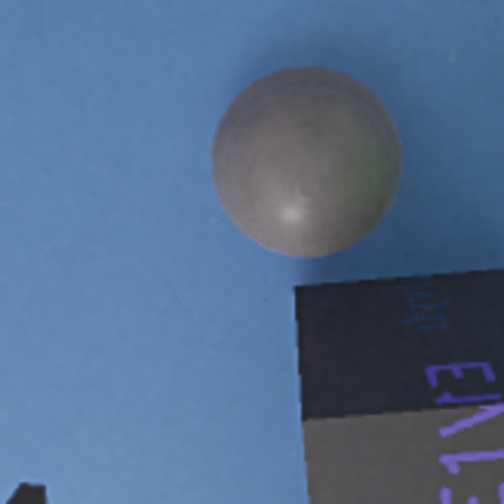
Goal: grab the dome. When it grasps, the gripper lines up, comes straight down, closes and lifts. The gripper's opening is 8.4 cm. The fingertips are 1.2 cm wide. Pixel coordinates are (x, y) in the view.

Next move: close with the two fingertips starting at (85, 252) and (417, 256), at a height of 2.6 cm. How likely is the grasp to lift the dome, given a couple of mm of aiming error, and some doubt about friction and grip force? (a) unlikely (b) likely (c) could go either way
a
